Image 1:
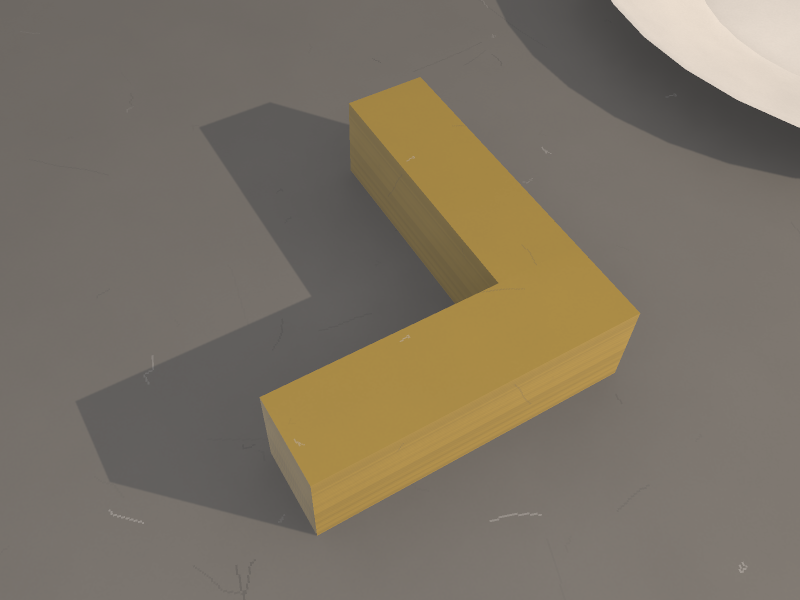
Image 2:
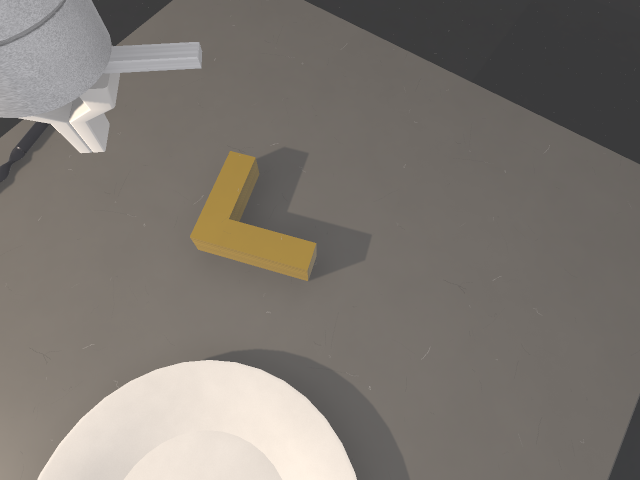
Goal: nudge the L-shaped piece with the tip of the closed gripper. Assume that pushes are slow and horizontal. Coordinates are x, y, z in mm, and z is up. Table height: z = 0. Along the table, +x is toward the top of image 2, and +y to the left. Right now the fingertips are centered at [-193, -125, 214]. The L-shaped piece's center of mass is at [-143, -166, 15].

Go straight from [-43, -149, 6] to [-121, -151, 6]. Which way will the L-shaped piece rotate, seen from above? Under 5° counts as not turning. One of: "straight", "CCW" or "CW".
CCW
